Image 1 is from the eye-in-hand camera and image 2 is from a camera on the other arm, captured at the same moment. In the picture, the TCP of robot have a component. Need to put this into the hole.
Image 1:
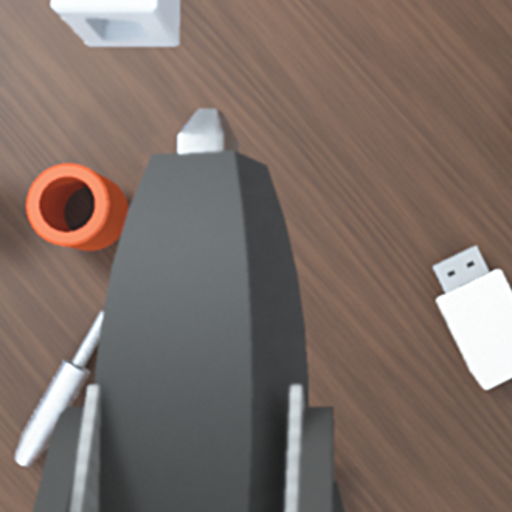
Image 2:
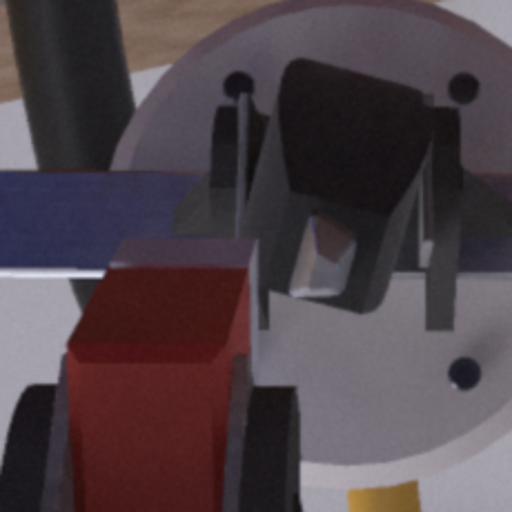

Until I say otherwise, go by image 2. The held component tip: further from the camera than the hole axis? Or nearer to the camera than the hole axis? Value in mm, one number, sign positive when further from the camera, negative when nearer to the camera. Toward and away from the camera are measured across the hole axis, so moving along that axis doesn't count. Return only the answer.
-3
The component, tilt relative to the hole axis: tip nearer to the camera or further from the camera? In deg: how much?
0°
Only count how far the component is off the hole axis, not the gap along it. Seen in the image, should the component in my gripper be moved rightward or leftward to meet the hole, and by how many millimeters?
Leftward, 10 mm
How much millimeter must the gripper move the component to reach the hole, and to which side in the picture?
10 mm to the left
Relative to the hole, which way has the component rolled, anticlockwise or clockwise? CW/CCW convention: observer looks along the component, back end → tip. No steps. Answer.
Anticlockwise
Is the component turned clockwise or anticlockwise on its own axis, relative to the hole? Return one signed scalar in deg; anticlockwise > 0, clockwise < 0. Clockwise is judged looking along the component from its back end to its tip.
15
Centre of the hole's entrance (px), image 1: (119, 30)
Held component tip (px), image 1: (211, 111)
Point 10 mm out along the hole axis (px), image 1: (116, 116)
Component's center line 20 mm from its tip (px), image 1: (209, 287)
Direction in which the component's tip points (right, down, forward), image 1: [0.00, -1.00, 0.10]
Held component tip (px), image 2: (322, 274)
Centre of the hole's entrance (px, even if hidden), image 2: (192, 317)
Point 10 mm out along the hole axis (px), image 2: (207, 276)
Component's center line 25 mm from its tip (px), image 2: (334, 193)
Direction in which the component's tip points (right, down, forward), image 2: [0.00, 0.24, -0.97]
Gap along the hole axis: 9 mm
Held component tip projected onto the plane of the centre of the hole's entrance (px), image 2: (317, 312)
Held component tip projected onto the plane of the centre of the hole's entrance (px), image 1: (213, 31)
